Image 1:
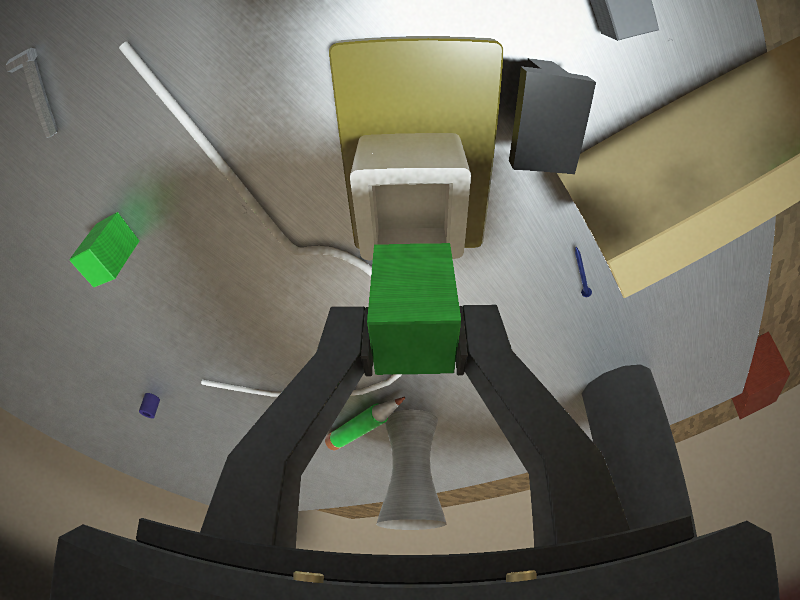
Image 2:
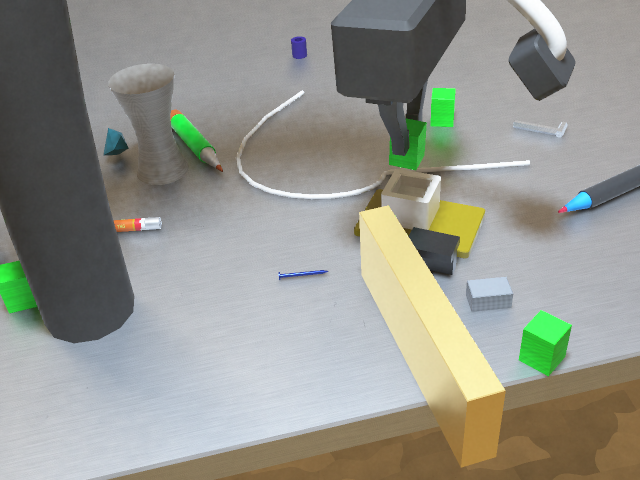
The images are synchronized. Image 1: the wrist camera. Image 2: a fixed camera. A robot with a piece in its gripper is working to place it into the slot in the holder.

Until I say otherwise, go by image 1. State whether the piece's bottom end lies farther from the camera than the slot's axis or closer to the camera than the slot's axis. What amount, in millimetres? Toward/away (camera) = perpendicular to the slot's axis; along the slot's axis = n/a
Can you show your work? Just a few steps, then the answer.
Image 1: leading end at (412, 271), slot at (411, 217)
Image 2: leading end at (406, 160), slot at (411, 185)
Let g be the gap along the axis, d the offset away from image 1's camera, and s the offset to the right in image 1
s ≈ 0.0 mm
In image 1 it looks 17.2 mm out along the axis: 0.58 g + 0.82 d = 17.2
In image 2 it looks 20.0 mm out along the axis: 0.82 g + 0.16 d - 0.55 s = 20.0
Solving: g = 23.5 mm, d = 4.3 mm
So: farther, 4.3 mm
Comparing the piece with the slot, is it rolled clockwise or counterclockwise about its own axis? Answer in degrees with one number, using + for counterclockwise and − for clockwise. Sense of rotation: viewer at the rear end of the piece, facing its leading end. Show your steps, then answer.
Across its leading end, its midline runs from (378, 272) to (446, 270)
Matched to the slot, that would run from (378, 272) to (446, 270)
So it's rolled about 0°
So: 0
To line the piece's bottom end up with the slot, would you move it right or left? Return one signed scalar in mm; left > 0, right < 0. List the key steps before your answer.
Leading end at (412, 271), slot at (411, 217)
Gap along the axis ≈ 23.6 mm
Pushed straight in, it lands at (411, 227)
Its miss has a component of 0.1 px right
Scale that way ≈ 2.78 px/mm
Offset = 0.1 / 2.78 = 0.0 mm
So: 0.0
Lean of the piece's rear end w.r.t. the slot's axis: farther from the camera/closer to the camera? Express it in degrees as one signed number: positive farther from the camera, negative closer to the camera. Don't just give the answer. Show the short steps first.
If it were straight, the piece would be seen about 43° from end-on
It's seen about 41° from end-on
Its rear end leans 43 - 41 = 2° closer to the camera, so its leading end points farther from the camera
So: -2
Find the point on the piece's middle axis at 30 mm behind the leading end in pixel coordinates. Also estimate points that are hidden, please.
(414, 345)
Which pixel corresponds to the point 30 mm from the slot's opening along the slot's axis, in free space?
(412, 275)
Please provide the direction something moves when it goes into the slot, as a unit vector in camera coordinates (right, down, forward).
[0.01, -0.76, 0.65]
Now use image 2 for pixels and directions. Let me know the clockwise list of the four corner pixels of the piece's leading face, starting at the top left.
(398, 150), (423, 156), (415, 170), (389, 165)
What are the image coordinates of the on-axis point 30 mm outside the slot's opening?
(412, 154)
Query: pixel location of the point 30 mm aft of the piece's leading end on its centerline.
(408, 128)
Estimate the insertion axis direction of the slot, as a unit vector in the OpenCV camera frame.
[0.06, 0.77, 0.63]
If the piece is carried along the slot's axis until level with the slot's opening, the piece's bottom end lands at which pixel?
(406, 184)
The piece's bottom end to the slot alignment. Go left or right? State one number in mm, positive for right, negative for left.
4.1
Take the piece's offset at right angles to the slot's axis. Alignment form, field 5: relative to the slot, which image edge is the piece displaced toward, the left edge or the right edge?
Left edge
